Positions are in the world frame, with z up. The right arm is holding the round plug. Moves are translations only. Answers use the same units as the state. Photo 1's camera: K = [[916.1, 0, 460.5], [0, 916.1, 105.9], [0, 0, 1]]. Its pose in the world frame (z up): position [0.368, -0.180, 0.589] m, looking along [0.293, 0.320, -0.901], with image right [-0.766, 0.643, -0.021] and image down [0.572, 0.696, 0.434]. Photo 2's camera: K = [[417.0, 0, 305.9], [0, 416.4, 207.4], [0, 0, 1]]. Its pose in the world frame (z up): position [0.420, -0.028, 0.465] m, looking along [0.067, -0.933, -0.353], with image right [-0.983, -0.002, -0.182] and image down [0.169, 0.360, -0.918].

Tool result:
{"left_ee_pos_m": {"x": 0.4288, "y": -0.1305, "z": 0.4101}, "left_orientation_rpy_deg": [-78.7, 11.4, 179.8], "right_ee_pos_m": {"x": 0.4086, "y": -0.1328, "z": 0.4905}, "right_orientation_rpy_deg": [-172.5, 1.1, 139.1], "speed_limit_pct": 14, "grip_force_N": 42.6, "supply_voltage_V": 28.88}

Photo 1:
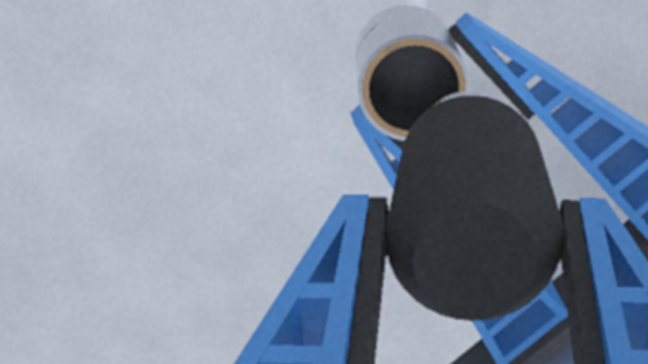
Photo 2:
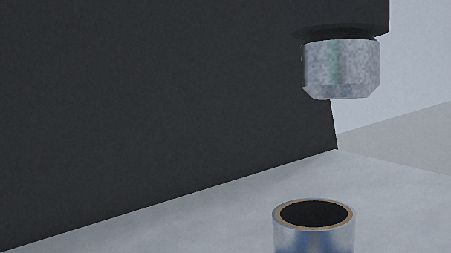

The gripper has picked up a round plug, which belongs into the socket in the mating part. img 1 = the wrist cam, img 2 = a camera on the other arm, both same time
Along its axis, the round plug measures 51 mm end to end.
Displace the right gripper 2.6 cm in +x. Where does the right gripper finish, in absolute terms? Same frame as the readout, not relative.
{"x": 0.4346, "y": -0.1328, "z": 0.4905}

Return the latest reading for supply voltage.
28.88 V
